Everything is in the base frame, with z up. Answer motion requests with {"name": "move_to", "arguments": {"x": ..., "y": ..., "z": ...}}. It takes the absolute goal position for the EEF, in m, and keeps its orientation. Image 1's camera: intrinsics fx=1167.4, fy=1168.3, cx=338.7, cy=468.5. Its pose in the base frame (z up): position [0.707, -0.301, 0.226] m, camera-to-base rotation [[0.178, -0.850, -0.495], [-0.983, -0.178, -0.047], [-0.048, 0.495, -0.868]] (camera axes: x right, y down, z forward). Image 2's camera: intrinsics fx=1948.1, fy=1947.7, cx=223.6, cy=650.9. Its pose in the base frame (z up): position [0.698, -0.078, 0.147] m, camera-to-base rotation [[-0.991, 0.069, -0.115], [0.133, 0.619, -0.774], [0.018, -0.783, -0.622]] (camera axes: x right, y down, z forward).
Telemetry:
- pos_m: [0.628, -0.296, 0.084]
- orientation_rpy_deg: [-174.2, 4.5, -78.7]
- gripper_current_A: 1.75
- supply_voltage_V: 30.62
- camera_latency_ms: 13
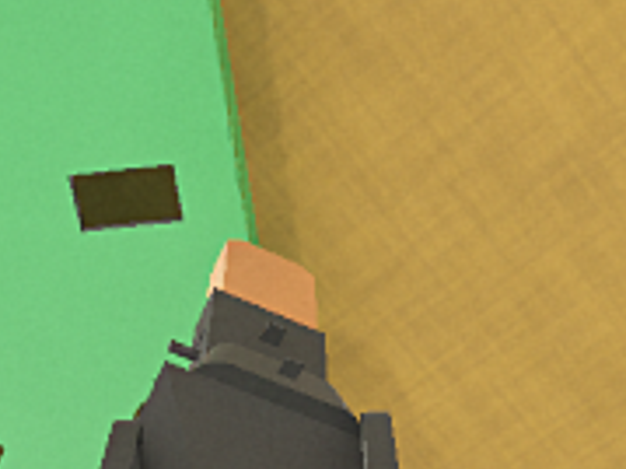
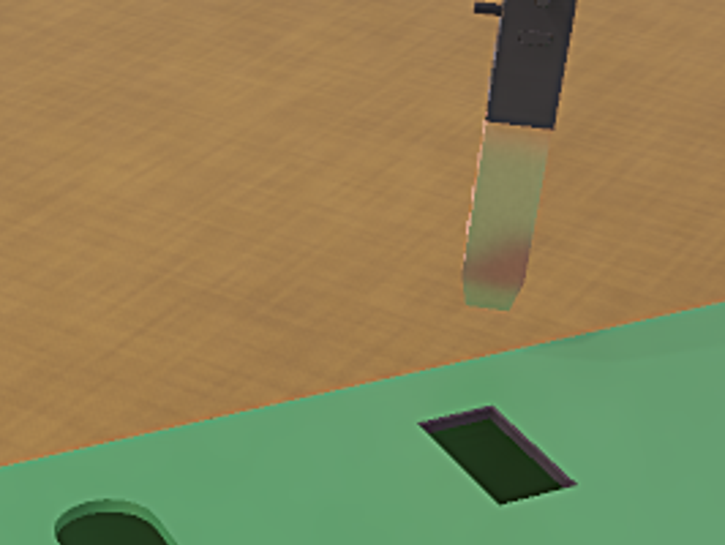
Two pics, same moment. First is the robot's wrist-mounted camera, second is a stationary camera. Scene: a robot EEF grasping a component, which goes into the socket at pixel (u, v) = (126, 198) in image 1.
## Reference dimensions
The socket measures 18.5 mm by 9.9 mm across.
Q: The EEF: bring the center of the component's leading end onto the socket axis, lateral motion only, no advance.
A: {"name": "move_to", "arguments": {"x": 0.633, "y": -0.270, "z": 0.084}}
